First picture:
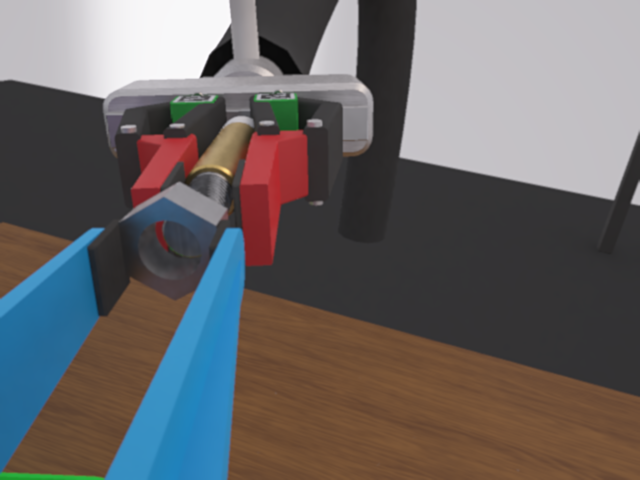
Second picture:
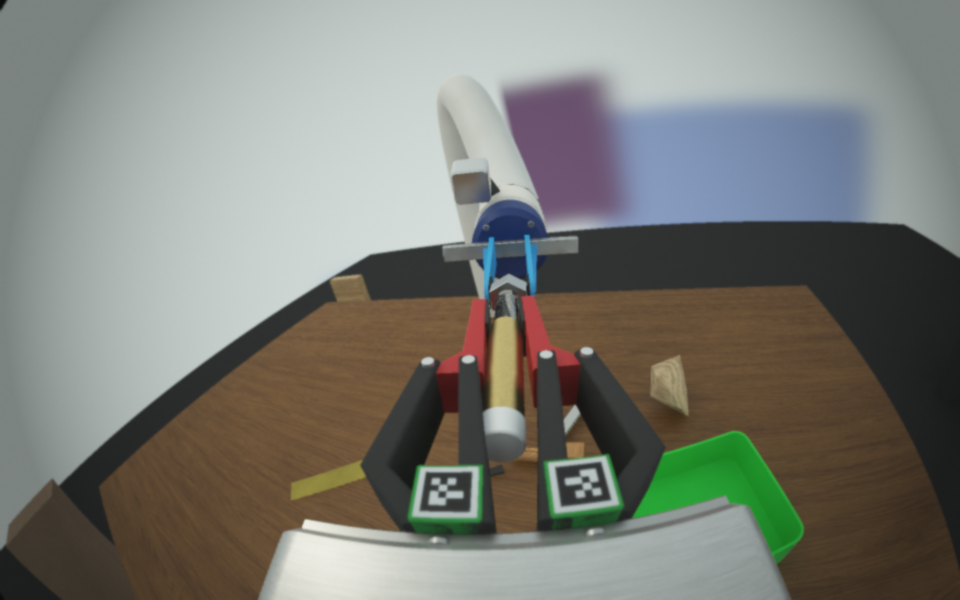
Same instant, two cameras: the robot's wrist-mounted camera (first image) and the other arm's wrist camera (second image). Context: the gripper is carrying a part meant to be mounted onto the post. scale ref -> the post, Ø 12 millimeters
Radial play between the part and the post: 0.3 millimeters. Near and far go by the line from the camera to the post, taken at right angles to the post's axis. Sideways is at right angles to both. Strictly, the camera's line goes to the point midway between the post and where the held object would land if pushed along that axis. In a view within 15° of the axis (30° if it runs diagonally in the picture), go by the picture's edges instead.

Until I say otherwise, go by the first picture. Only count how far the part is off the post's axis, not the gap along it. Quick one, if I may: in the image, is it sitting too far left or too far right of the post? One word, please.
left
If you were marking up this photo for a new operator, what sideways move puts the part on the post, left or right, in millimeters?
Right, 1.0 mm
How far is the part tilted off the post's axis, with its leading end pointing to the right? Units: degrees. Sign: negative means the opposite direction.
3.8
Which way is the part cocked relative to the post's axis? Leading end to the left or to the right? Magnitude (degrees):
Right, 3.8 degrees
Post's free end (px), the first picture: (189, 233)
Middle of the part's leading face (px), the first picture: (184, 232)
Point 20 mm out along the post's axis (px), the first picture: (166, 274)
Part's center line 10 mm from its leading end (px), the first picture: (170, 250)
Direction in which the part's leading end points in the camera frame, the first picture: [0.08, -0.39, 0.92]
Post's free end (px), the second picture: (507, 302)
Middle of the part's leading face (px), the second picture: (508, 300)
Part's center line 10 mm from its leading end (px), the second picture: (509, 292)
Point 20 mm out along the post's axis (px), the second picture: (507, 286)
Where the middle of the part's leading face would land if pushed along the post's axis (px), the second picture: (508, 301)
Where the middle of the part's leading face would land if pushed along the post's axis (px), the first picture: (185, 230)
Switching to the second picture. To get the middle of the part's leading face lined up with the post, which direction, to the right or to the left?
Left
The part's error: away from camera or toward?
Toward the camera.
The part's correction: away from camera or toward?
Away from the camera.
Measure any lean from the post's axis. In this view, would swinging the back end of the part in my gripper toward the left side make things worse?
No
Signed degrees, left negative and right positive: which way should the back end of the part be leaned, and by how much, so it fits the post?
-4.2°
